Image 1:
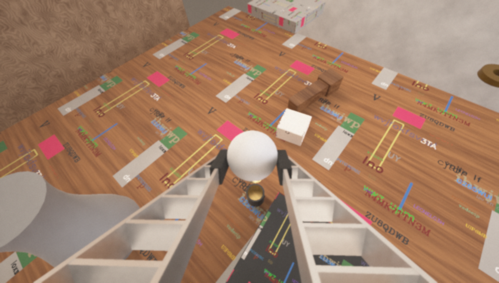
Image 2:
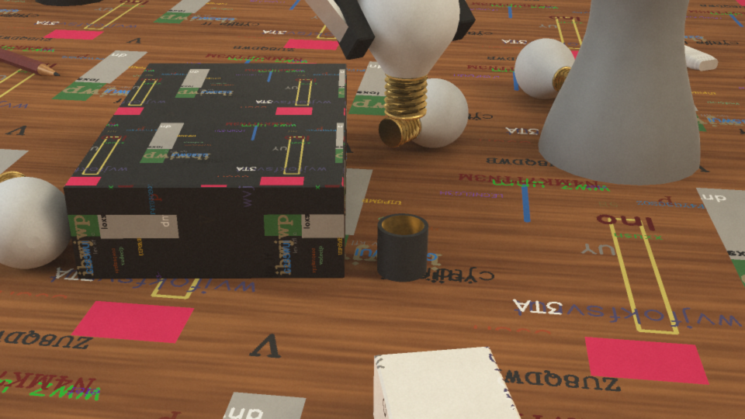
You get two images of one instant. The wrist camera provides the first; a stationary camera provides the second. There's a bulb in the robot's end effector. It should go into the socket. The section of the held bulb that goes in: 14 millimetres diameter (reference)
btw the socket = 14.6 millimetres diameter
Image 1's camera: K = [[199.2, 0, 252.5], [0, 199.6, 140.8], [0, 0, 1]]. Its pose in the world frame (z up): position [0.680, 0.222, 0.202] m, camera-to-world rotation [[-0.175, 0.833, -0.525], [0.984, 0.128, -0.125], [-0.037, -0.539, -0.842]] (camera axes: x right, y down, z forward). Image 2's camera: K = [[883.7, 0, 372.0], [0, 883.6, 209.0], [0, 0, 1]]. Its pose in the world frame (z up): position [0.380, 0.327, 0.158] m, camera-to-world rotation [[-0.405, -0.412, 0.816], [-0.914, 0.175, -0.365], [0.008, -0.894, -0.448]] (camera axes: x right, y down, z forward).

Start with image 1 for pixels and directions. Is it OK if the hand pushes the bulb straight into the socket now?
Yes. It's lined up and straight, so guide it straight in.

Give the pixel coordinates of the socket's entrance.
(255, 192)

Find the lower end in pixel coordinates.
(254, 175)

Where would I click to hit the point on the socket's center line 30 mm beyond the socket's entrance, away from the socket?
(254, 180)

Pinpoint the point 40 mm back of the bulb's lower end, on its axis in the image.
(251, 149)

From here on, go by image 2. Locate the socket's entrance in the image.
(403, 224)

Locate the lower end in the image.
(405, 113)

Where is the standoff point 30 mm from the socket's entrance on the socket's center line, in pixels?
(405, 144)

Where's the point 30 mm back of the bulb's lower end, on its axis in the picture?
(407, 21)

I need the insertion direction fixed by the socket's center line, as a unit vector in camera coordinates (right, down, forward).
[-0.01, 0.89, 0.45]

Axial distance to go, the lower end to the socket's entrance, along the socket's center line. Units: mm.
41 mm

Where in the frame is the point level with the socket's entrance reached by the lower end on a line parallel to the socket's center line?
(402, 225)

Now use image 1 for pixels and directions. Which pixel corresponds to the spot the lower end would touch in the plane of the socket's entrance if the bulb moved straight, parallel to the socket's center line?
(255, 192)

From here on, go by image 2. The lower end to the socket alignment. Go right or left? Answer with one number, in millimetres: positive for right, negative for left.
0
